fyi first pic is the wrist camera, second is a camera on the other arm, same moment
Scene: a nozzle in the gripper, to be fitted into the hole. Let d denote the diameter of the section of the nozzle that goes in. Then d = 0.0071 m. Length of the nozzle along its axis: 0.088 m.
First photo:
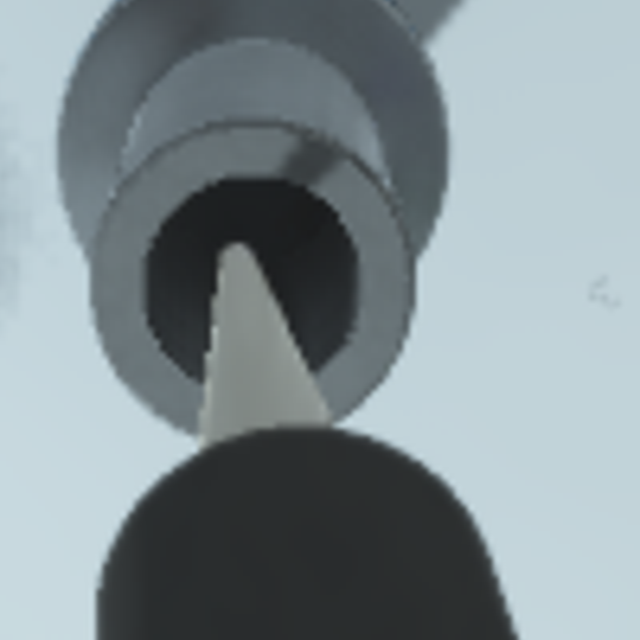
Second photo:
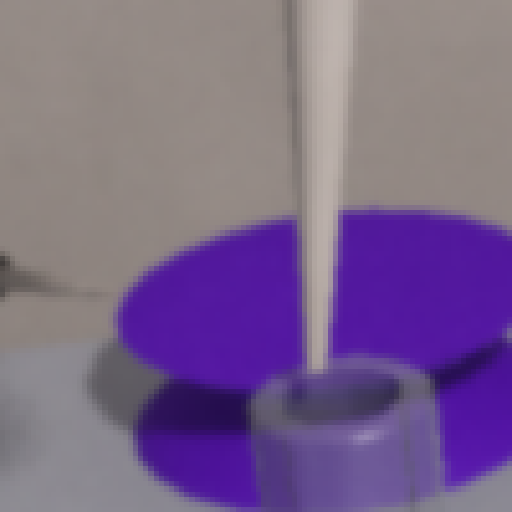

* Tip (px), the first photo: [237, 260]
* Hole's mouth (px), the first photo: [252, 286]
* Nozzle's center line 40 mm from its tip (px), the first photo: [290, 580]
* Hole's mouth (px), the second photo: [340, 395]
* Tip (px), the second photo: [315, 367]
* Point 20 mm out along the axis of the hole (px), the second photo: [311, 151]
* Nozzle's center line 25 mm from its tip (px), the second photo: [319, 50]
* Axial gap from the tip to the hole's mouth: 2.7 mm
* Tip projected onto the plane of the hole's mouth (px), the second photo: [319, 398]
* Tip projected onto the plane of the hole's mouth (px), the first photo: [237, 252]
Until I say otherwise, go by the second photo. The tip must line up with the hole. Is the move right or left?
Right
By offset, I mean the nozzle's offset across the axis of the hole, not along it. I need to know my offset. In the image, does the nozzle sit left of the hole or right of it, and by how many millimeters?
Left of it, 1.7 mm
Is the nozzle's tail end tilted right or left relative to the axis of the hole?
Right
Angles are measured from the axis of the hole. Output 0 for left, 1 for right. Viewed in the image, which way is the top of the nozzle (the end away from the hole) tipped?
1
